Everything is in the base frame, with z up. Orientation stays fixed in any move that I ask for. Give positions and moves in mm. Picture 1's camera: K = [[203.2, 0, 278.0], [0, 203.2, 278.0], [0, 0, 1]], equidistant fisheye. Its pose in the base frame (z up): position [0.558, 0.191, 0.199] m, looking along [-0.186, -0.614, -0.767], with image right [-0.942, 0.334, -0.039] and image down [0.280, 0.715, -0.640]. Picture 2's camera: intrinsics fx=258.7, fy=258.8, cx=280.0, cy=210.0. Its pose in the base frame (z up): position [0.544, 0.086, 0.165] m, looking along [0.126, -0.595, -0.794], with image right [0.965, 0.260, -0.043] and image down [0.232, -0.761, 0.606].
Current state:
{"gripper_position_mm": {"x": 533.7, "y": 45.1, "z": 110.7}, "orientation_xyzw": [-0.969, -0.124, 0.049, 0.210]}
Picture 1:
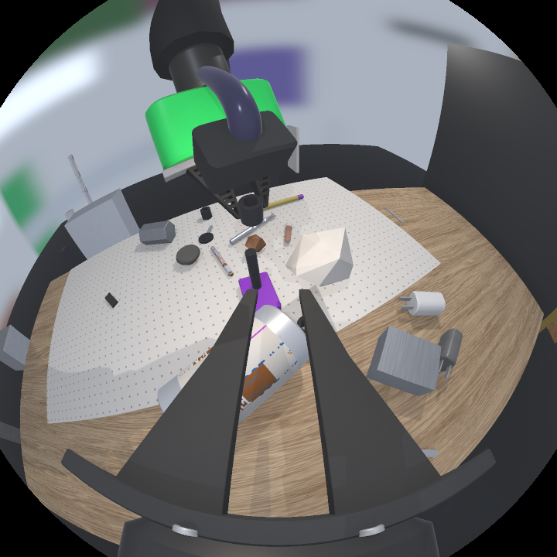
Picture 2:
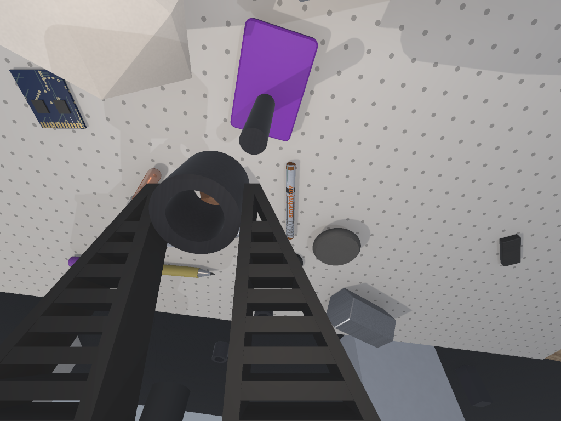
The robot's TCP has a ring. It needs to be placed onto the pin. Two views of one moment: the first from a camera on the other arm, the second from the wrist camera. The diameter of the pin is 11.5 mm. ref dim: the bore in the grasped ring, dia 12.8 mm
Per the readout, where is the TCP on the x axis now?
533.7

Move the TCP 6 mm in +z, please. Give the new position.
{"x": 533.7, "y": 45.1, "z": 116.7}
